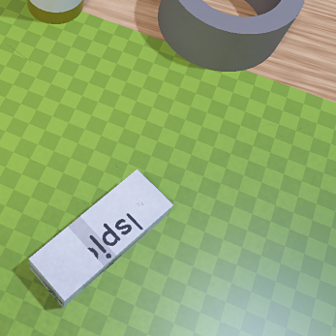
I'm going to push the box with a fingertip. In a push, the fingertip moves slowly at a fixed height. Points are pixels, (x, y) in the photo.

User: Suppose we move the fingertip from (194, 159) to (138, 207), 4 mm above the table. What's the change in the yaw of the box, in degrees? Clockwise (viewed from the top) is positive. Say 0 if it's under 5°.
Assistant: 0
